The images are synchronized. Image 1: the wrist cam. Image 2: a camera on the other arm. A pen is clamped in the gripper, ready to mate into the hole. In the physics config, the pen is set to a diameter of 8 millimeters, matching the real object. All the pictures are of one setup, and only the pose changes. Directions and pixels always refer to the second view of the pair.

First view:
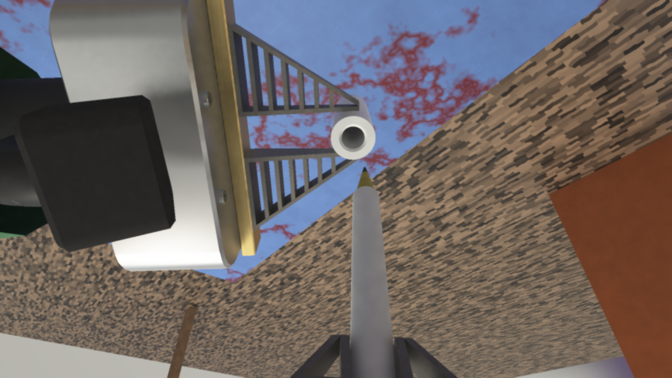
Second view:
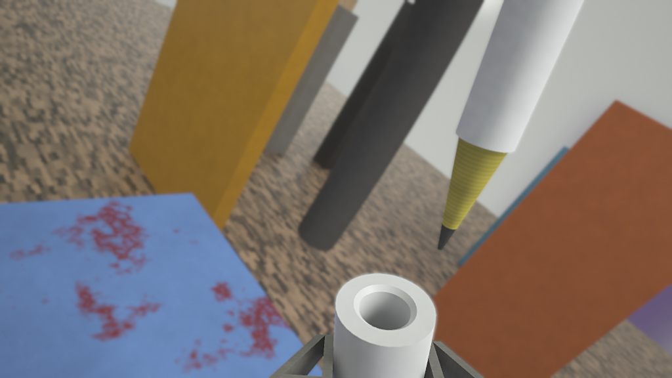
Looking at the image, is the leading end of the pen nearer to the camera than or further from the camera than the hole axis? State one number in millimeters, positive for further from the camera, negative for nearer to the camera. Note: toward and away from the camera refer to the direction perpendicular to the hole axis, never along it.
+5.7
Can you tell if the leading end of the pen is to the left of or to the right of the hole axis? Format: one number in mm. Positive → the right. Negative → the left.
+7.0

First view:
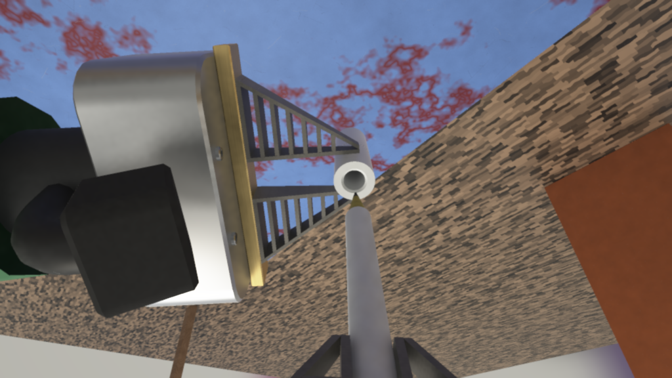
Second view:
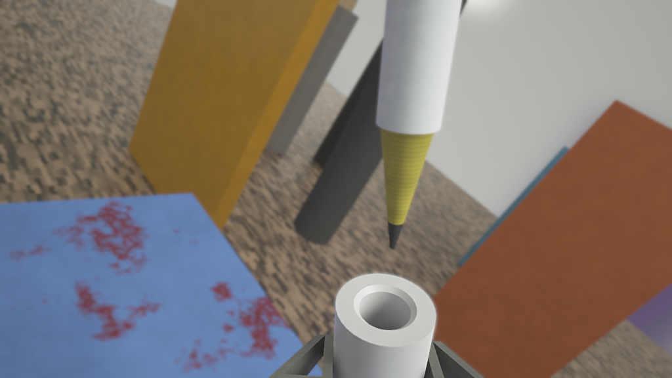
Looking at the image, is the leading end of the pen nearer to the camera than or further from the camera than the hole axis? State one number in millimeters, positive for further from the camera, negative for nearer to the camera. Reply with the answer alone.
0.0
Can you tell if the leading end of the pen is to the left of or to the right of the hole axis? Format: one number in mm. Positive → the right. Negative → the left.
0.0
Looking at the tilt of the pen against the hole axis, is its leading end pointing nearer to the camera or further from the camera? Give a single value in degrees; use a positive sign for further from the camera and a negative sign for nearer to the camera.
0.0

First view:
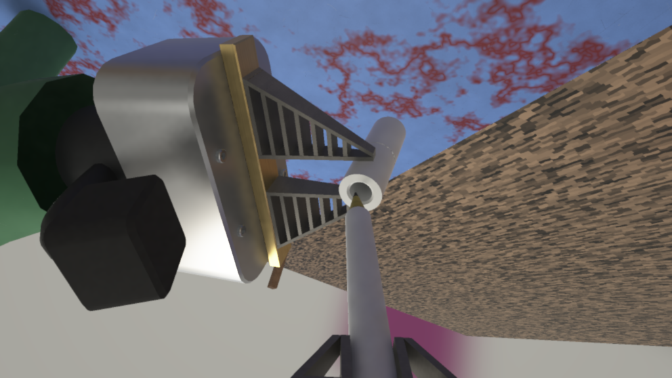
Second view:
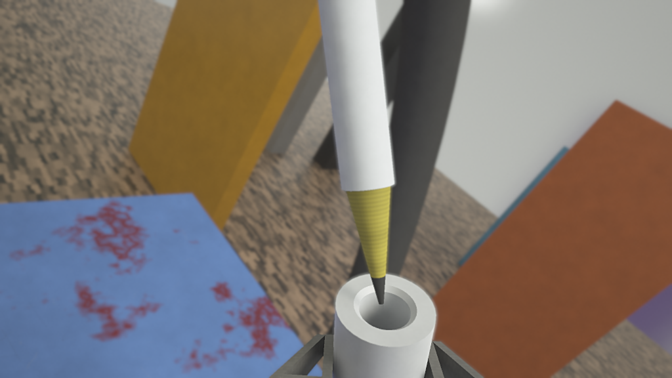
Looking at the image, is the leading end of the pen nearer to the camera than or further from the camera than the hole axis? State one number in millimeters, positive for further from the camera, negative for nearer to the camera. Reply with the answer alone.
-1.4
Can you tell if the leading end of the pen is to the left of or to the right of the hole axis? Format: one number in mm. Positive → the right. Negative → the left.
-0.6
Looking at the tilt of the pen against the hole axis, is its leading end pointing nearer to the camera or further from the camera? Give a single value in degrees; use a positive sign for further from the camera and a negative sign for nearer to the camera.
-16.5

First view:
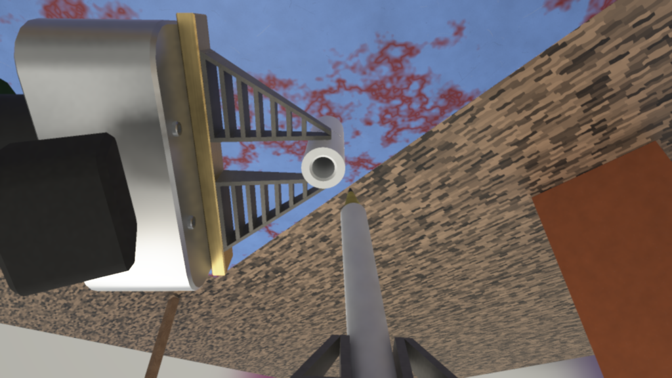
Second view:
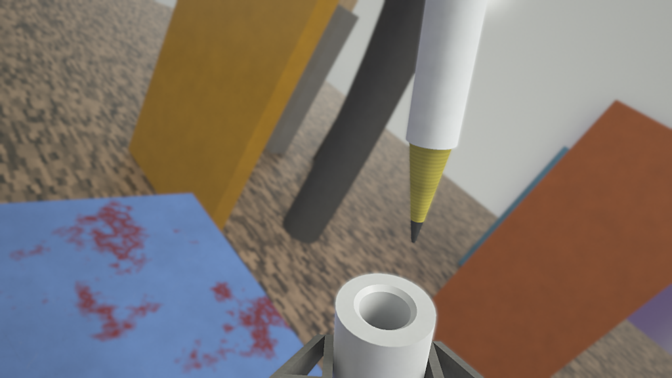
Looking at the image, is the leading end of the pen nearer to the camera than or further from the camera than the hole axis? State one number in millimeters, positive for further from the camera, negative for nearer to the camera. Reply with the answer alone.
+10.8
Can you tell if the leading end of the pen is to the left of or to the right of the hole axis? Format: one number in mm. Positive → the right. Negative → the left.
+3.1
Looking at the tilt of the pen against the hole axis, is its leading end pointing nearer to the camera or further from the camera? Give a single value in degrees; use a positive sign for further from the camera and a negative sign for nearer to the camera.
-1.7
